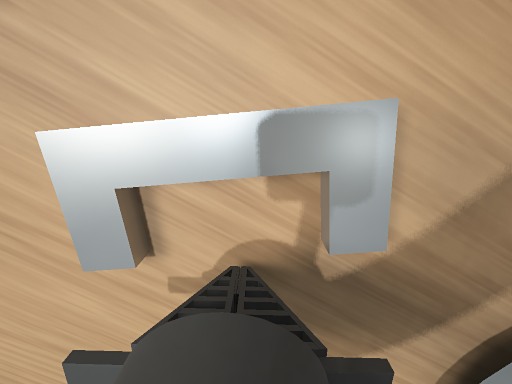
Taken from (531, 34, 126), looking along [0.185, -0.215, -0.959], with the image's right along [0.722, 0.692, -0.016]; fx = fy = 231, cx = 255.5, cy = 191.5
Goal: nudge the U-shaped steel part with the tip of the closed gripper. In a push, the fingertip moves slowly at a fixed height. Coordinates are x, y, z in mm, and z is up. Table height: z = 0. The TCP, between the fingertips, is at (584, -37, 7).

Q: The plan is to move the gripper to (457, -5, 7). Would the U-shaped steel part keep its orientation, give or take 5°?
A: No.
